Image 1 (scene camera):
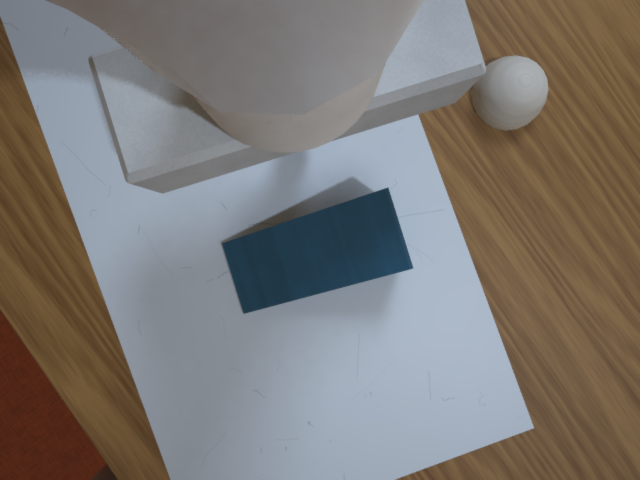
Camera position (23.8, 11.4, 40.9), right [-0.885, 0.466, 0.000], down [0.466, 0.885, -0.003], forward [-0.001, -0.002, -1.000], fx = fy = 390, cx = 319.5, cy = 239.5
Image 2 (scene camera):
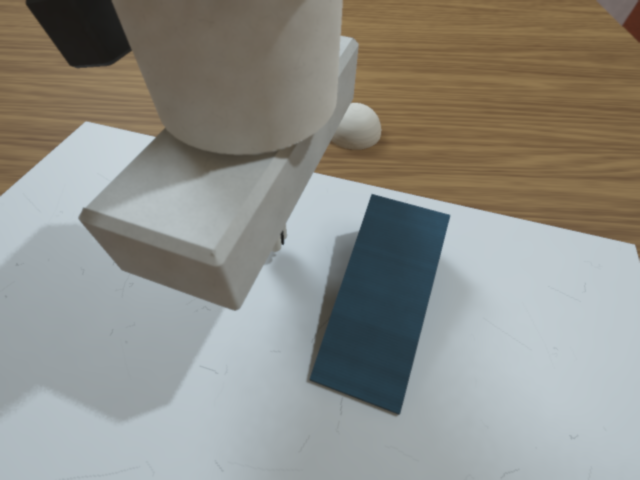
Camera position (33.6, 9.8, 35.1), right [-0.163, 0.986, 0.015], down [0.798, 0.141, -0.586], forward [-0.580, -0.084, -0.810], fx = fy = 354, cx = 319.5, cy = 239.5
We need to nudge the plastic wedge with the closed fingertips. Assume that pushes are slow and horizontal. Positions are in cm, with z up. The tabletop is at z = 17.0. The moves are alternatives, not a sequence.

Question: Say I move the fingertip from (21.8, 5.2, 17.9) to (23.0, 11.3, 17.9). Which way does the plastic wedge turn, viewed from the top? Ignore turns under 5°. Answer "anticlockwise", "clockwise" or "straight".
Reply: straight

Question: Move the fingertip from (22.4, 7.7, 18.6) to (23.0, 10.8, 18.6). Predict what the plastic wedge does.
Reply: It slides along with almost no turn.

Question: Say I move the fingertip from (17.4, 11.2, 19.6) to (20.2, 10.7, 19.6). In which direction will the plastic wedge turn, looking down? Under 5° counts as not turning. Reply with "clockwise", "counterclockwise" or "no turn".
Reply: counterclockwise

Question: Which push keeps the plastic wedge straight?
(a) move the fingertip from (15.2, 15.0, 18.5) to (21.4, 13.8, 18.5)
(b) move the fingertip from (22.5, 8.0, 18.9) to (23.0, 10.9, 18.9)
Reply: (b)

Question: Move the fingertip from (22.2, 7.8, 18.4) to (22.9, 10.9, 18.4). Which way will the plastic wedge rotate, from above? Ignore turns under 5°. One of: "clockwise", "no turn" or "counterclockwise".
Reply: no turn

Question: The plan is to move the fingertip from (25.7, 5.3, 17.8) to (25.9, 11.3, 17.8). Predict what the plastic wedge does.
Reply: It slides, and turns counterclockwise by about 25° (seen from above).

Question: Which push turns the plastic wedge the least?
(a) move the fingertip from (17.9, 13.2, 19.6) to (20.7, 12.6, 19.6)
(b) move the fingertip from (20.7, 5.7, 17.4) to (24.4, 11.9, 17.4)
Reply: (a)

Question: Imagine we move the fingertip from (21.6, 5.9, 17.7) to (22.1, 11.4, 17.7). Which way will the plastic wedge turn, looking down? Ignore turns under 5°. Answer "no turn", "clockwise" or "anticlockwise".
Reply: clockwise

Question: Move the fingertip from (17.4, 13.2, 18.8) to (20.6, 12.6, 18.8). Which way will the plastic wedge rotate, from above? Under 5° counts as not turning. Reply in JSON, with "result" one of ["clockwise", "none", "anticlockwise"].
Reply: {"result": "none"}
